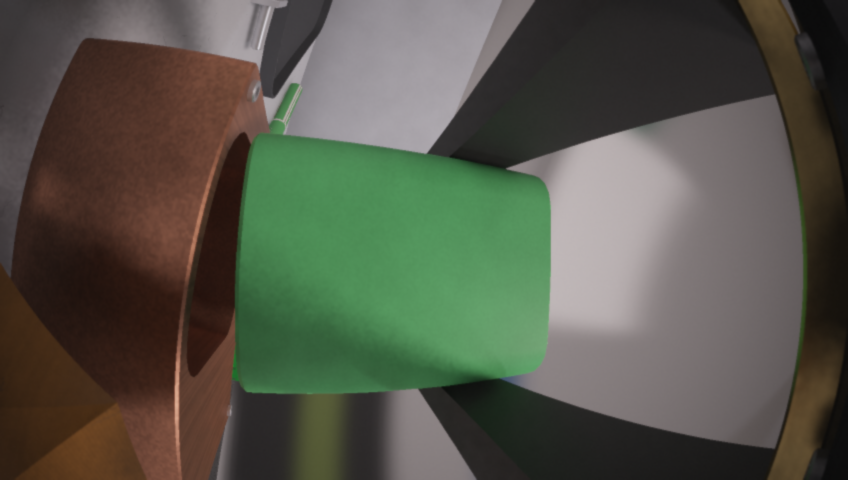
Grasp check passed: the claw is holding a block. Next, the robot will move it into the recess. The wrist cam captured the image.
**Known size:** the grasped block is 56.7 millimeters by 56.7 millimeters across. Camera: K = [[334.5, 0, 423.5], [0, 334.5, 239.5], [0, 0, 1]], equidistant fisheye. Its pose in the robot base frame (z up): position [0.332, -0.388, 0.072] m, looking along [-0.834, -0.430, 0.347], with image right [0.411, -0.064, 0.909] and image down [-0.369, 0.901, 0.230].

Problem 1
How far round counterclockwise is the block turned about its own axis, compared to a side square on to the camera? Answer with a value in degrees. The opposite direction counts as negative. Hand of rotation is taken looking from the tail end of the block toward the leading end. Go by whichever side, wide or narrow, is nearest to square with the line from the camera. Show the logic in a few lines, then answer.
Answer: Across its leading end, its midline runs from [253, 362] to [264, 162]
Square to the camera, that would run from [253, 362] to [264, 162]
So it's rolled about 0°
Answer: 0

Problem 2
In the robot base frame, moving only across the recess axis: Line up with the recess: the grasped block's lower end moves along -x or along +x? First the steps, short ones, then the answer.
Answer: Move toward the bottom of the picture ≈ -0.4 mm, along [-0.29, 0.96, 0.00]
Move to the far side ≈ 7.7 mm, along [-0.96, -0.29, 0.00]
x: -0.4 × -0.29 + 7.7 × -0.96 = -7.3 mm
Answer: -x

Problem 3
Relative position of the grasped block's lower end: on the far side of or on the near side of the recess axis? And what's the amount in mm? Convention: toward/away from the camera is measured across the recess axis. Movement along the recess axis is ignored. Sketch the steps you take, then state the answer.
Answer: Leading end at [254, 262], recess at [228, 254]
Gap along the axis ≈ 9.0 mm
Pushed straight in, it lands at [223, 254]
Its miss has a component of 5.5 px to the near side
Scale that way ≈ 0.72 px/mm
Offset = 5.5 / 0.72 = 7.6 mm
Answer: 7.6 mm to the near side

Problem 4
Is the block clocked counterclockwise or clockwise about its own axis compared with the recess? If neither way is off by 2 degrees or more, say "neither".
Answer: clockwise

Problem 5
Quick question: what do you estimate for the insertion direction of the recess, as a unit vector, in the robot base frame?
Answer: [0.00, 0.00, -1.00]

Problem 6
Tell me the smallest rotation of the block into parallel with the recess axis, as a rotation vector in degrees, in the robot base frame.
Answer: [-9, -3, 0]

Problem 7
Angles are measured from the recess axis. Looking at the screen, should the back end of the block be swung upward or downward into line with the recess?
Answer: downward

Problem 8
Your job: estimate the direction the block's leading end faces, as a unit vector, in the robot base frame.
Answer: [-0.05, 0.15, -0.99]
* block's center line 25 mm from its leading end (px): [344, 267]
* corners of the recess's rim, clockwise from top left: [239, 116], [264, 176], [231, 330], [184, 392]
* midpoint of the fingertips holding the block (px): [427, 271]
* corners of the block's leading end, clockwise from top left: [253, 123], [270, 185], [262, 340], [238, 400]
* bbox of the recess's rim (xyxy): [184, 116, 264, 392]
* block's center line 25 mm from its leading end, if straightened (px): [342, 282]
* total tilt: 9 degrees
